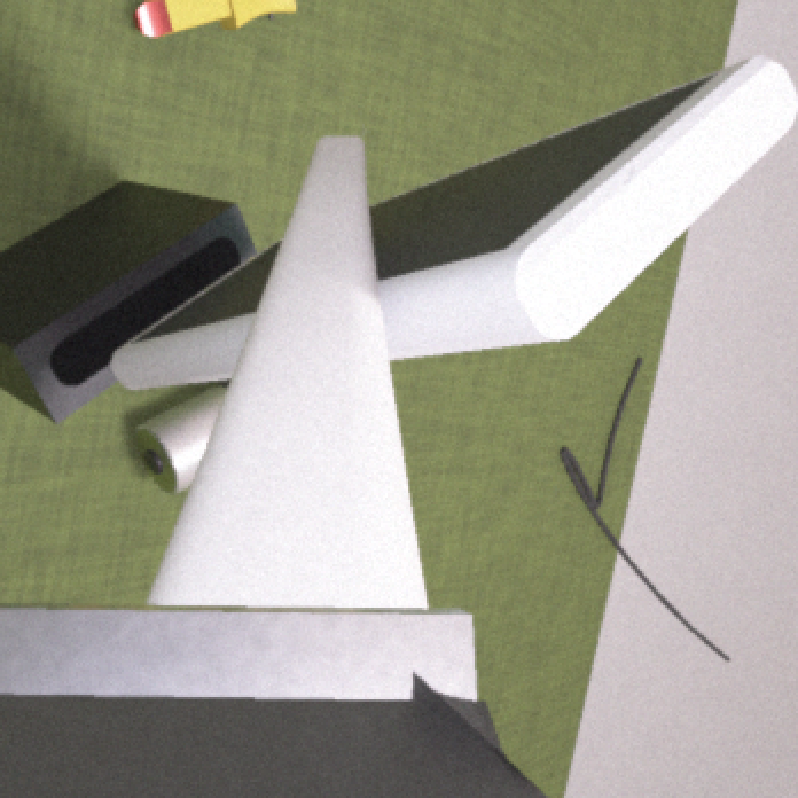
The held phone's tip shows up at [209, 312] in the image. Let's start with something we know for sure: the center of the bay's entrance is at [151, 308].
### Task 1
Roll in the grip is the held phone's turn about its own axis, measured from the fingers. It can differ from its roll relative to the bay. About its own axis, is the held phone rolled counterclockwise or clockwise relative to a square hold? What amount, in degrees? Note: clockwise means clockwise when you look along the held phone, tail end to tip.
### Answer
0°
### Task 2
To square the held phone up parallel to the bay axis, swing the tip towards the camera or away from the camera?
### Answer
Towards
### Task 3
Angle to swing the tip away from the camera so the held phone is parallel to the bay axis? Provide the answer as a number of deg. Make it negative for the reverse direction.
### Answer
-18
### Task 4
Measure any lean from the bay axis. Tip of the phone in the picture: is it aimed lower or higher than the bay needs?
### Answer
lower
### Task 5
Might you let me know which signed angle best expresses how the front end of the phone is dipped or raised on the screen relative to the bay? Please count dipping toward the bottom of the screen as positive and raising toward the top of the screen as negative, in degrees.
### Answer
+13°
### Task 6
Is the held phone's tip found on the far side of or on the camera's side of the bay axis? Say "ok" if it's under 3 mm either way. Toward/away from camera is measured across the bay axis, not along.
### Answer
Far side
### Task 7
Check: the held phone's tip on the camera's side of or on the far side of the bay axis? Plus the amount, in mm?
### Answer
Far side, 4.7 mm
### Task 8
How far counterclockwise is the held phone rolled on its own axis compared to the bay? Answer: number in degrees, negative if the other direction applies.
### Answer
0
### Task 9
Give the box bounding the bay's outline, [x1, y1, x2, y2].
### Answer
[42, 229, 245, 395]
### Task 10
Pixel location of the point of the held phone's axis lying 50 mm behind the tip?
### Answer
[327, 279]
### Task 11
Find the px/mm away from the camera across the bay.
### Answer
4.1
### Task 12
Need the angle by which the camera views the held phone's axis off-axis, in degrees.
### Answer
22°
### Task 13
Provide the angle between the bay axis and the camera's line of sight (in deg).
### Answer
33°
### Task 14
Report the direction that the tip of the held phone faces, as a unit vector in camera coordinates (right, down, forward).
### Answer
[-0.53, 0.12, 0.84]
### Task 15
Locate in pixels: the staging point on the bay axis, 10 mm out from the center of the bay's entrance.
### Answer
[177, 318]
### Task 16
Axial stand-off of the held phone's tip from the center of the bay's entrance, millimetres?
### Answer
12.9 mm
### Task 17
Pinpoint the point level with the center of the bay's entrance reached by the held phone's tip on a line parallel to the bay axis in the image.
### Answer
[175, 300]
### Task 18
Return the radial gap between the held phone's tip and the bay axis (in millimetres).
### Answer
5.7 mm
